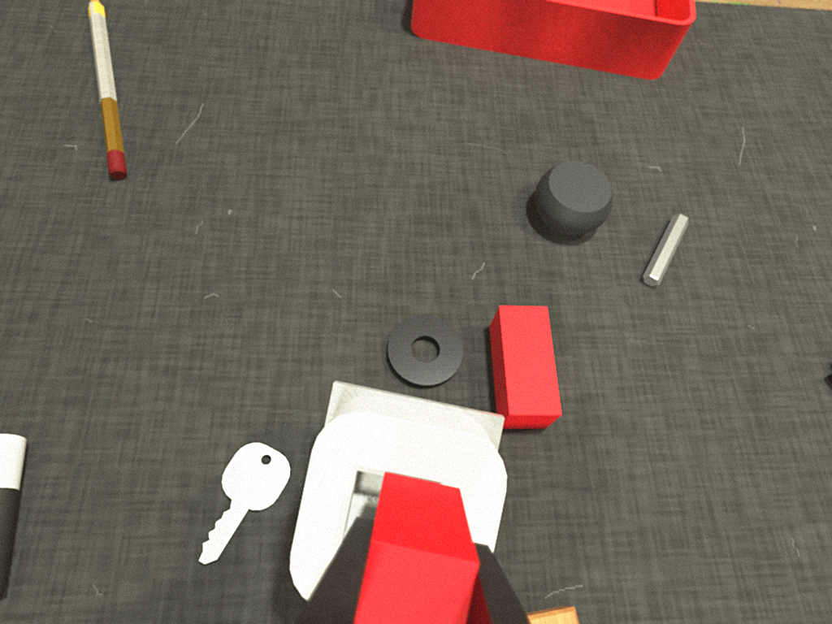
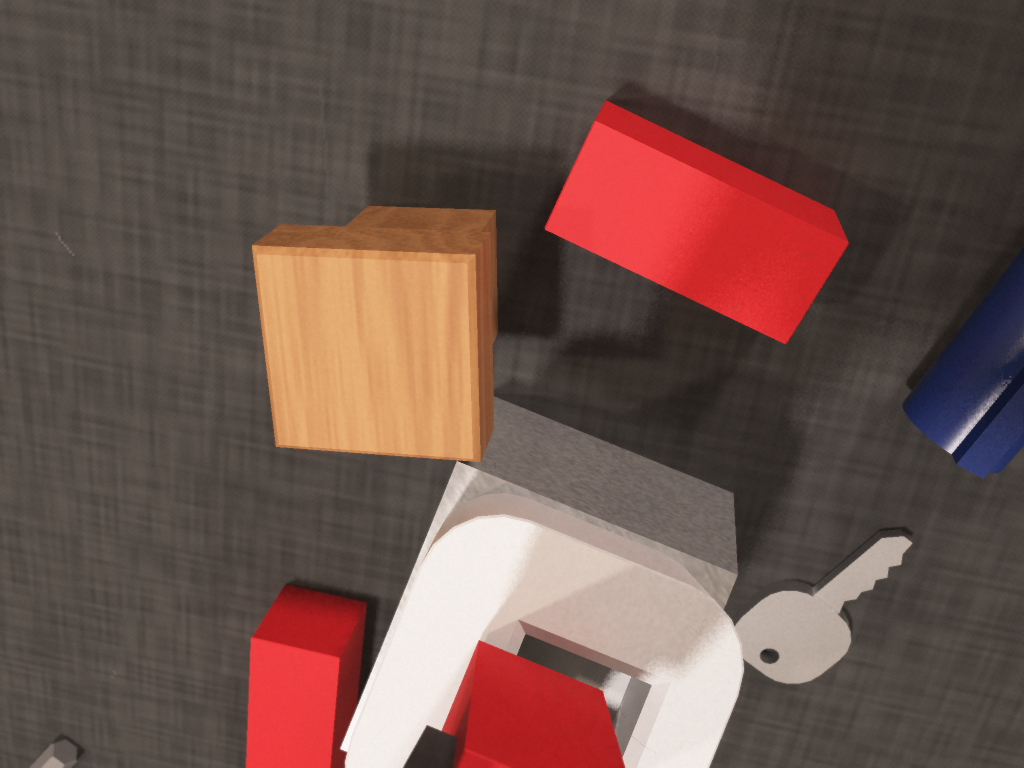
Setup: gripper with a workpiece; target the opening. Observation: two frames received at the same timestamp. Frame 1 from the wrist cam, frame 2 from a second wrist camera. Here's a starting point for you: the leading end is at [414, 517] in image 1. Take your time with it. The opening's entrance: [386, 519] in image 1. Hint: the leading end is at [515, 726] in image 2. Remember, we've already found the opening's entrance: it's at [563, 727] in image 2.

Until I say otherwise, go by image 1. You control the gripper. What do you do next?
Move the workpiece 7 mm left and 1 mm away from the camera. Then slide it straight in.
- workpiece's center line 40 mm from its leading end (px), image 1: [413, 595]
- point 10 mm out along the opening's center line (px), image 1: [384, 534]
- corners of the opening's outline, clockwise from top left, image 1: [355, 472], [433, 488], [417, 566], [339, 550]
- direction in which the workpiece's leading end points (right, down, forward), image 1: [0.00, 0.00, 1.00]
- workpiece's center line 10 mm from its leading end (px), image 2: [515, 751]
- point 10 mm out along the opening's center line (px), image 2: [567, 752]
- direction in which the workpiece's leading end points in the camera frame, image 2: [0.00, 0.00, 1.00]
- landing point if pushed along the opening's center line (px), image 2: [515, 724]
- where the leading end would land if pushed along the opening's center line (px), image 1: [414, 515]
